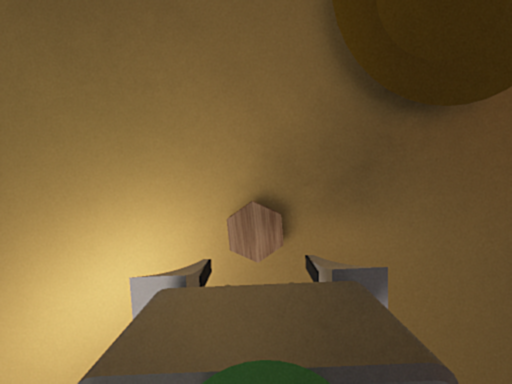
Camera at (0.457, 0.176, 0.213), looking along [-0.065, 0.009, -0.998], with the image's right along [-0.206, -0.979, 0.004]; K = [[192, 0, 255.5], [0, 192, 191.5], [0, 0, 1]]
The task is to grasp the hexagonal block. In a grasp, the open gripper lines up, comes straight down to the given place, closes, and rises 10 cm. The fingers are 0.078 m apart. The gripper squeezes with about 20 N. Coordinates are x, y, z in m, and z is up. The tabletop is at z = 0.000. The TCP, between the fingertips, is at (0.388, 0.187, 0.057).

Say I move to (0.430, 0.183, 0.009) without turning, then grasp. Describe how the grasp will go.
It slips out as the fingers close.
